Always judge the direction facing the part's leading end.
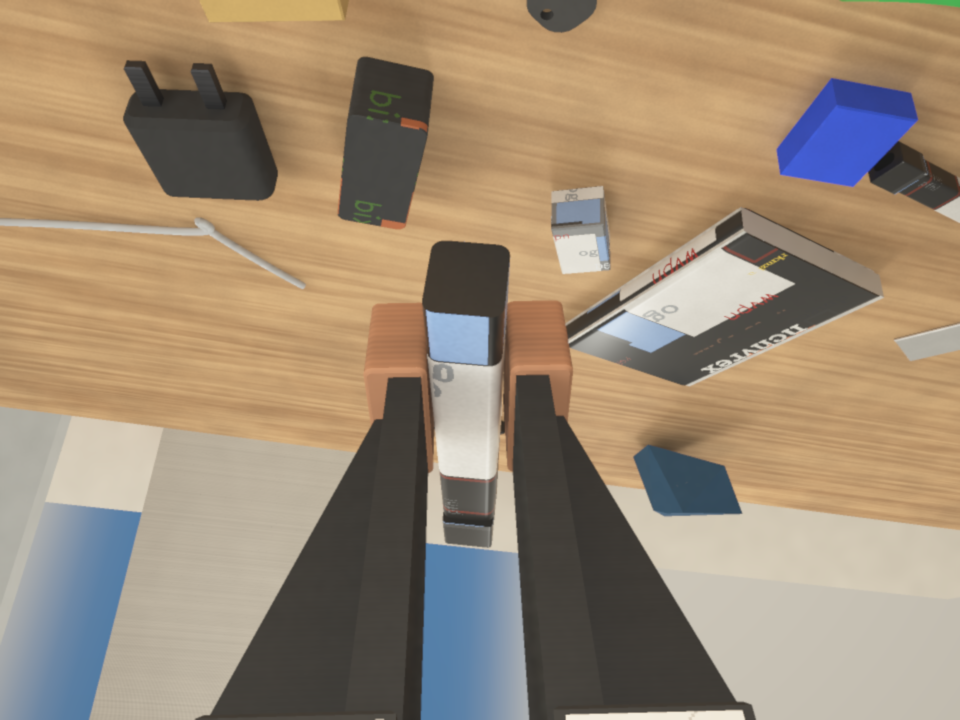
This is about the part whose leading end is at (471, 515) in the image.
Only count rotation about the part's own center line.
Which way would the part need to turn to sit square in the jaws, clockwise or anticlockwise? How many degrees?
Clockwise, 7.2 degrees
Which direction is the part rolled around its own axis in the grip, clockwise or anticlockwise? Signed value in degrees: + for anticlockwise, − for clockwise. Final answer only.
+7.2
